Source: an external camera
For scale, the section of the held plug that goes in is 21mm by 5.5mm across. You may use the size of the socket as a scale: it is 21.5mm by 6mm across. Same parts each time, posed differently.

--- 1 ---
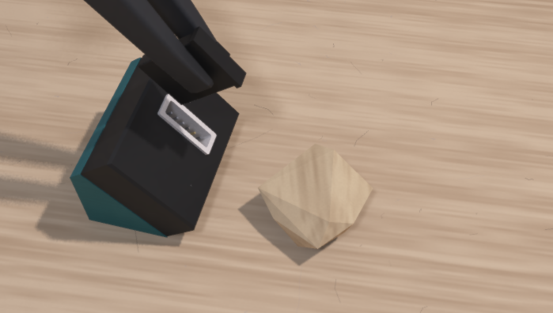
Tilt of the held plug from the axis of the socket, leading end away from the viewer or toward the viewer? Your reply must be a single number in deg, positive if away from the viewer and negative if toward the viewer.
-1

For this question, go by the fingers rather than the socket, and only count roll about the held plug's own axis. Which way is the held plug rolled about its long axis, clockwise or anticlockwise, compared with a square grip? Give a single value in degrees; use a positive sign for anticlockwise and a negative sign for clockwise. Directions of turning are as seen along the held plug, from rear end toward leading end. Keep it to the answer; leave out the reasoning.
7

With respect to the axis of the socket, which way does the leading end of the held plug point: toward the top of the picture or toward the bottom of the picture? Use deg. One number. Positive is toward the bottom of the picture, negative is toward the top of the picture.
-1

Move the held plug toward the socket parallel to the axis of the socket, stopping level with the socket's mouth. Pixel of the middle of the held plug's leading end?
(144, 88)

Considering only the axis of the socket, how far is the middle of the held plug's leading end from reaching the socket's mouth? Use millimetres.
10 mm

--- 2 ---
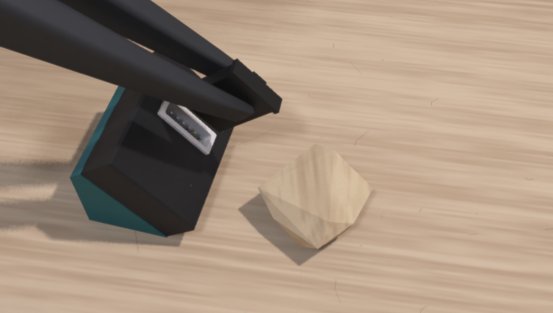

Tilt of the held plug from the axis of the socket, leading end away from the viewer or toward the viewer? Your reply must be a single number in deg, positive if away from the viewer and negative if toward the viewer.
-2

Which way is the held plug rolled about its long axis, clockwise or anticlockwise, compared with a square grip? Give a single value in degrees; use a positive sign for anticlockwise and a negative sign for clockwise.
-9

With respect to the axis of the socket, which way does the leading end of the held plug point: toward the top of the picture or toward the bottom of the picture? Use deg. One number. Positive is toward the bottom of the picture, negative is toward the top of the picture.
2

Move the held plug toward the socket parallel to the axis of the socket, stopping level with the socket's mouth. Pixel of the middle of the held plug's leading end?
(181, 117)

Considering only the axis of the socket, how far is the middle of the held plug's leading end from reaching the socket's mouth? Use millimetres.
10 mm
